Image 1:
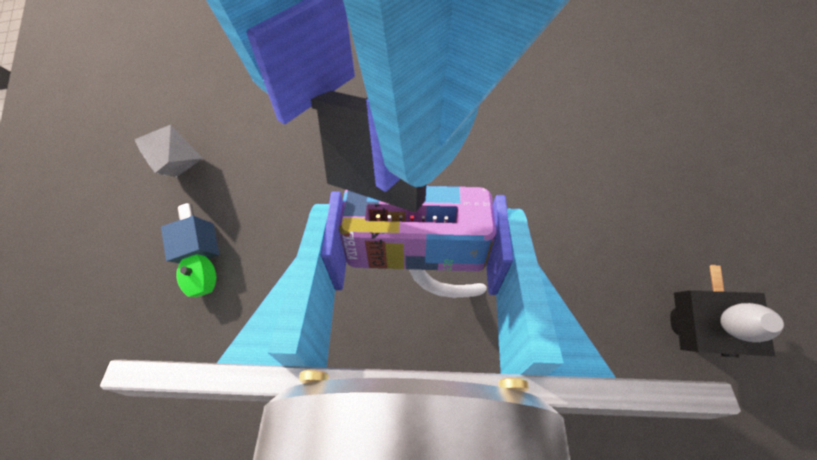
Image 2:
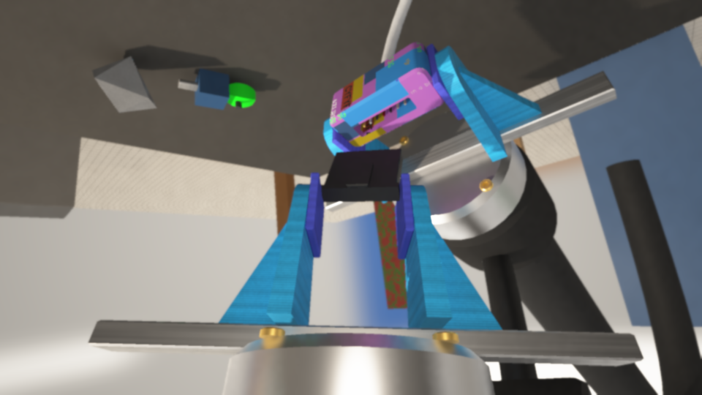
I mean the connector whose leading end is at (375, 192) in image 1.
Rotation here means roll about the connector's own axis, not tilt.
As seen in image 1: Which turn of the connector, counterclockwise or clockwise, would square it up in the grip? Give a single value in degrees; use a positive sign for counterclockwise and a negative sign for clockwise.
-11

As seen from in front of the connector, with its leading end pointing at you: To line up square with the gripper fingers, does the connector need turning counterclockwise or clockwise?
counterclockwise

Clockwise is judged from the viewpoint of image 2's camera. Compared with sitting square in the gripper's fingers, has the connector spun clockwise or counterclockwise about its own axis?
counterclockwise

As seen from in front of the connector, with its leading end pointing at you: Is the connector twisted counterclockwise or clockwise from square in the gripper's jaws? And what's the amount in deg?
clockwise, 11°
